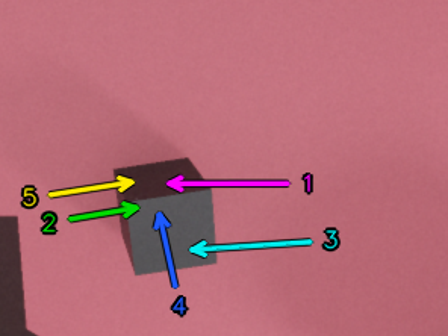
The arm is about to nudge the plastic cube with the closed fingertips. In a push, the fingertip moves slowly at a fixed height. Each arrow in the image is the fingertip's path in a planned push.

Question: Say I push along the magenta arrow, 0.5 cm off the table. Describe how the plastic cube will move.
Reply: It slides, and turns counterclockwise by about 15° (seen from above).
